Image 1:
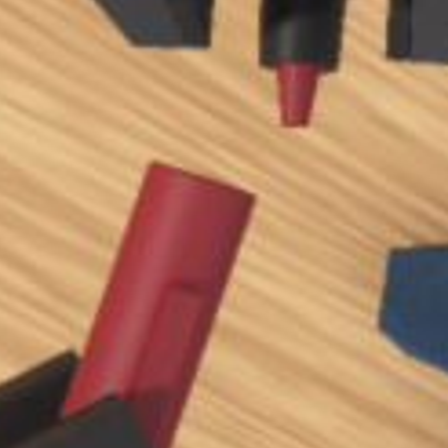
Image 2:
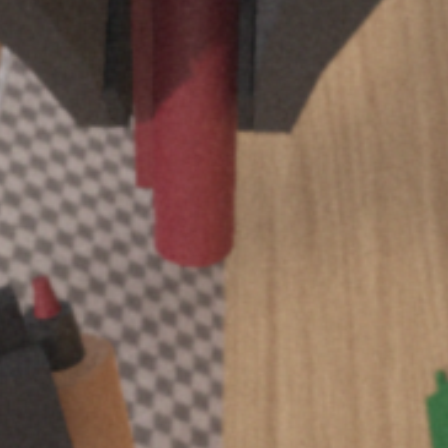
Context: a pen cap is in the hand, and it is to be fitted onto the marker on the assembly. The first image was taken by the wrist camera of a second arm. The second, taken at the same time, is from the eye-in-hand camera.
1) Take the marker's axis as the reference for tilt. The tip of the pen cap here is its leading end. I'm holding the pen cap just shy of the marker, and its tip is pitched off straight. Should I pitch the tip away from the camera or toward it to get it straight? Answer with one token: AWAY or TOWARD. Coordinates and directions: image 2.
TOWARD
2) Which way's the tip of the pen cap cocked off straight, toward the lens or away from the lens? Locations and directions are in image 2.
Away
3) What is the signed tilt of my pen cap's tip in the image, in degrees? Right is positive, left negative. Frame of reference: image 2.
-8°
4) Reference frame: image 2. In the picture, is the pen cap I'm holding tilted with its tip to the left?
Yes
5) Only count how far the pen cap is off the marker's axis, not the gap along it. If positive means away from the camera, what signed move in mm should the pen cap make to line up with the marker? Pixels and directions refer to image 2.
+6 mm
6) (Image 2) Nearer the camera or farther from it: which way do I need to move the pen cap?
Farther from it.
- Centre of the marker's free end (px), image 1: (294, 126)
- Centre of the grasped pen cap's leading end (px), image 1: (204, 177)
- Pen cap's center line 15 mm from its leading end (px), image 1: (153, 323)
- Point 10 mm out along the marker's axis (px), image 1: (287, 240)
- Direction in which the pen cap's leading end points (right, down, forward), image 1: [0.32, -0.94, 0.08]
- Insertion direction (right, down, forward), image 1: [0.06, -0.98, 0.18]
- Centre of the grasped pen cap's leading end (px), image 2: (193, 243)
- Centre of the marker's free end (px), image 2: (40, 279)
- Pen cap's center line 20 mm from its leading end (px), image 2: (194, 122)
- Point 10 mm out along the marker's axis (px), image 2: (25, 215)
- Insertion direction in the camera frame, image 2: [0.17, 0.93, 0.31]
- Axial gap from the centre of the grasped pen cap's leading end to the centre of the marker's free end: 3 mm
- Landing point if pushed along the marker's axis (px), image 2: (197, 261)
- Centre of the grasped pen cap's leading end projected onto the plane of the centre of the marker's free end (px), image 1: (206, 149)
